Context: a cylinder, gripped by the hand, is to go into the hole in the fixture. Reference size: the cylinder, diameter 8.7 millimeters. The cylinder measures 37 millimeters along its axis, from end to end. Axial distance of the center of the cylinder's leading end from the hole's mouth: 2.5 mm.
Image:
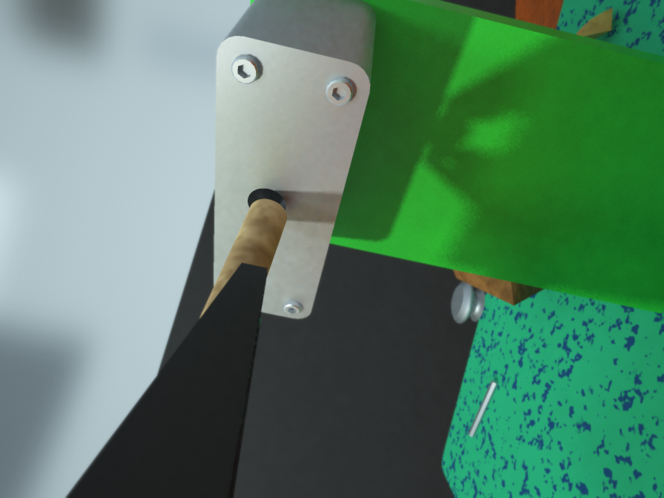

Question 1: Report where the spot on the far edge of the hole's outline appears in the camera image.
x=262, y=217
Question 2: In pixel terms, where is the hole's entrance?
x=266, y=204
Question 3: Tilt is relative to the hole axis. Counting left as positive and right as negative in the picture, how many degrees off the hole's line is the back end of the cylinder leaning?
3°
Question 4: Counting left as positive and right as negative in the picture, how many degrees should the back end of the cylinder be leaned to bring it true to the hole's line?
-3°
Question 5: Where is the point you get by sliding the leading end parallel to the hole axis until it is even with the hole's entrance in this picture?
x=271, y=205
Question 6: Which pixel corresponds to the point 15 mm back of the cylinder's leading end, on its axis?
x=250, y=258
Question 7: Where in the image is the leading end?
x=269, y=211
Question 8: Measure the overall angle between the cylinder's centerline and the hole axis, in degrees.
3°
